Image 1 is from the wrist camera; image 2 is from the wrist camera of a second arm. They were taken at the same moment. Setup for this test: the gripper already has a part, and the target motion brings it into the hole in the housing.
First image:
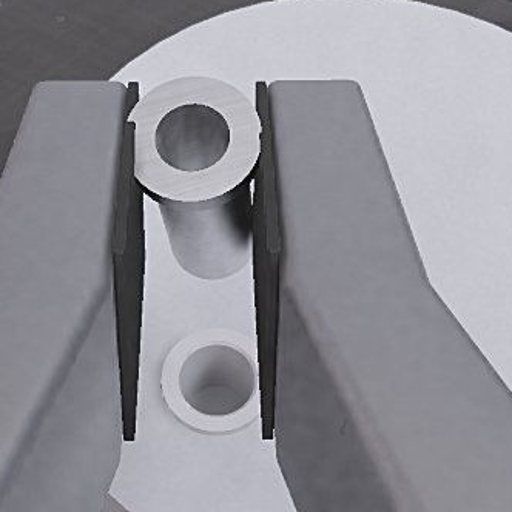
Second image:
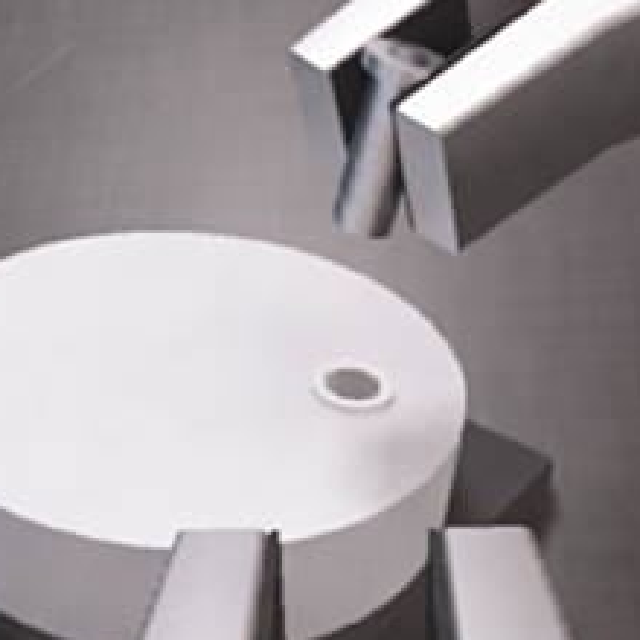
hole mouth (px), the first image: (216, 378)
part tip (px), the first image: (213, 238)
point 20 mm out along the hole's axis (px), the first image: (217, 294)
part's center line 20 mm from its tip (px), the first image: (194, 147)
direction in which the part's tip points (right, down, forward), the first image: [0.07, 0.44, 0.89]
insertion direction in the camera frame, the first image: [-0.01, 0.57, 0.82]
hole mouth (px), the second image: (353, 382)
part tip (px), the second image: (361, 222)
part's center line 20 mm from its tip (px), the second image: (405, 72)
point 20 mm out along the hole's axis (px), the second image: (369, 258)
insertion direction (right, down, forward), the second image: [-0.12, 0.73, 0.67]
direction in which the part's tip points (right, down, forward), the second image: [-0.28, 0.74, 0.62]
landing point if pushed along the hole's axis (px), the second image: (341, 389)
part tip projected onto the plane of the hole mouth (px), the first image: (213, 356)

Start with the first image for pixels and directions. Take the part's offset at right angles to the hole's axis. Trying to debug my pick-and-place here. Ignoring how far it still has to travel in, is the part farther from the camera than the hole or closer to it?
Farther

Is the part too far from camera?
Yes

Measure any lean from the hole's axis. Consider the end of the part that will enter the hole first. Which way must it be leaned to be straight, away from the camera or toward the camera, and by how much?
Toward the camera, 8°

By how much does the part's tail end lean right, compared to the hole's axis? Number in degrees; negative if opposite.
-4

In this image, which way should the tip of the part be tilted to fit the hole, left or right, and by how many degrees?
Left, 4 degrees
